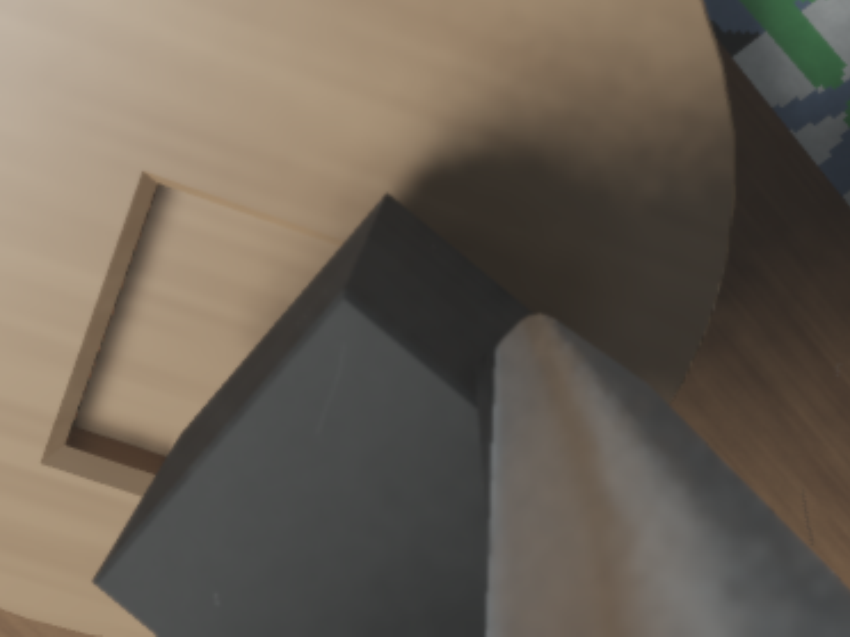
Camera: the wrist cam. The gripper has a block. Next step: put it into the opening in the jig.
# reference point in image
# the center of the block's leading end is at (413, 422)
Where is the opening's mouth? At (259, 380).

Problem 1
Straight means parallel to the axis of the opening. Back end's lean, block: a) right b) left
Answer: b
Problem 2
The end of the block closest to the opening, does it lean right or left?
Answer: It leans right.
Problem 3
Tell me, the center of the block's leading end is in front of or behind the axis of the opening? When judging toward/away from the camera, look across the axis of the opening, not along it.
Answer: in front
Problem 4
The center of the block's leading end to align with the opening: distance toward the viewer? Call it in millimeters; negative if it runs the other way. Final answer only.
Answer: -3.9
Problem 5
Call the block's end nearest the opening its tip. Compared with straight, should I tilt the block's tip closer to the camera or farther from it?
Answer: Closer to the camera.
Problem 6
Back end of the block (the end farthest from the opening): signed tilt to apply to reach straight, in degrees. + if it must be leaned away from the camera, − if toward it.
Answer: 8.5°
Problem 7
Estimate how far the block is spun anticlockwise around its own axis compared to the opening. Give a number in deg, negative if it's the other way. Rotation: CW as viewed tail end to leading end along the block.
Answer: -17.4
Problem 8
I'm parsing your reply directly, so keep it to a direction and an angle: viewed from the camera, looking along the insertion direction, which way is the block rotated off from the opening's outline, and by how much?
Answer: clockwise 17.4°
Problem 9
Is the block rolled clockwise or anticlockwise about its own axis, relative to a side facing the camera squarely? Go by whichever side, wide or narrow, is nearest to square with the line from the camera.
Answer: clockwise
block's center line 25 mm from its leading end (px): (381, 557)
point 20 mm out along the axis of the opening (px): (233, 497)
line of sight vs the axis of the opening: 36.5 deg
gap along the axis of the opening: 9.4 mm
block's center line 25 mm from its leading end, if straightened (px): (408, 596)
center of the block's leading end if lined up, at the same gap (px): (248, 431)
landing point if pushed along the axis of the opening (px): (414, 371)
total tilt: 10.9 deg
